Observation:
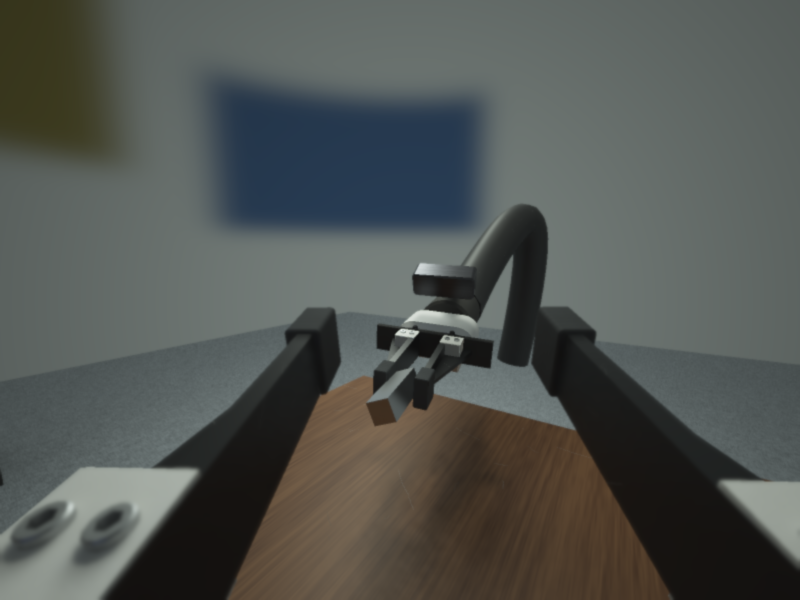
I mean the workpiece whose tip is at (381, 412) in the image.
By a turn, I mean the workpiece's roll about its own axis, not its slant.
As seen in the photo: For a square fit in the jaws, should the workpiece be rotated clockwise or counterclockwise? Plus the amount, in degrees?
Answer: Clockwise, 24.9°
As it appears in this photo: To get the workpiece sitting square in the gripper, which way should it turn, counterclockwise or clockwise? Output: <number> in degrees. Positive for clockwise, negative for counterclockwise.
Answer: 24.9
